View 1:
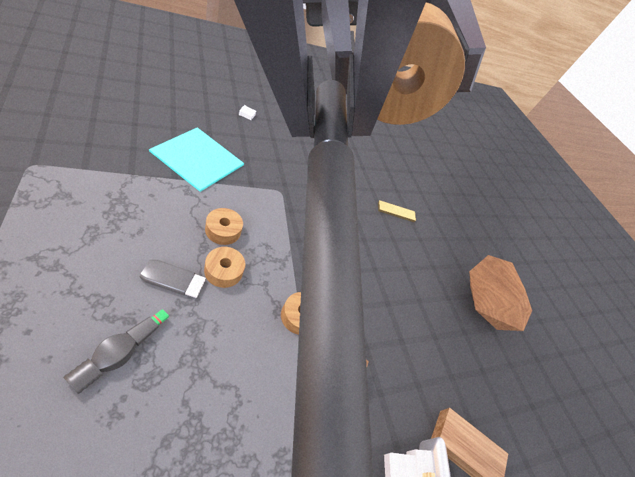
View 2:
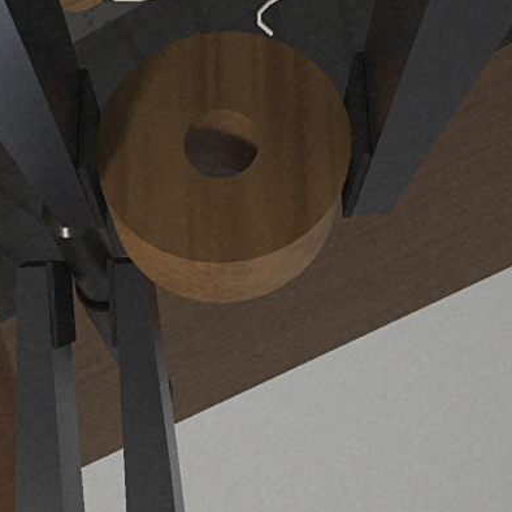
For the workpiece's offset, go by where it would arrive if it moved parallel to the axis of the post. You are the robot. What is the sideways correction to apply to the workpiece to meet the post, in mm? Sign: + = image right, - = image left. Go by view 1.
-26.6 mm
